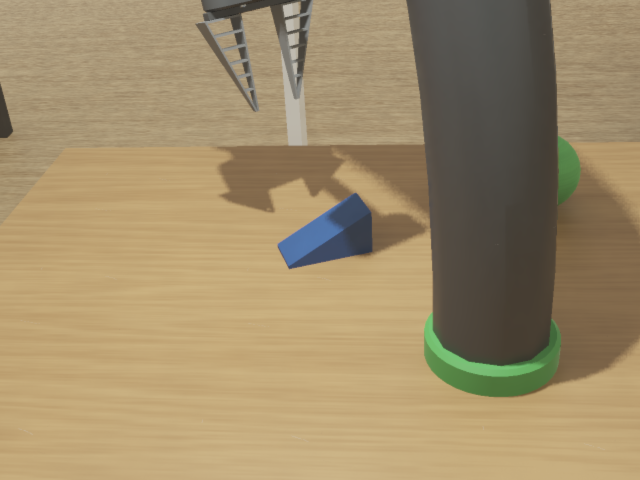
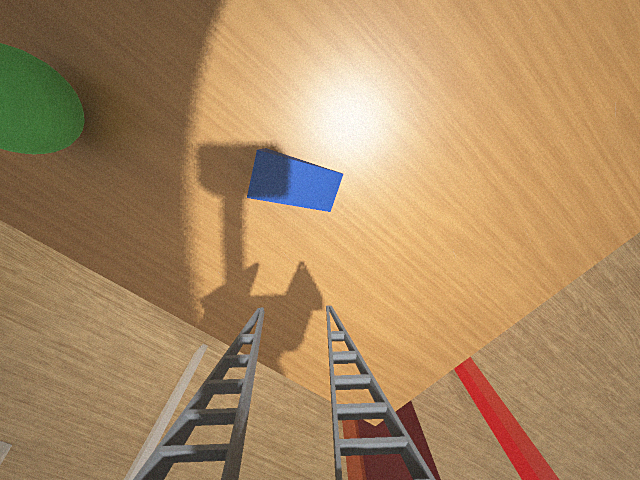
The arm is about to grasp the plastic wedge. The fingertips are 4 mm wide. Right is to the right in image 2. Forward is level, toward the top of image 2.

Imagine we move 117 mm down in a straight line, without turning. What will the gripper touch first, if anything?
The table
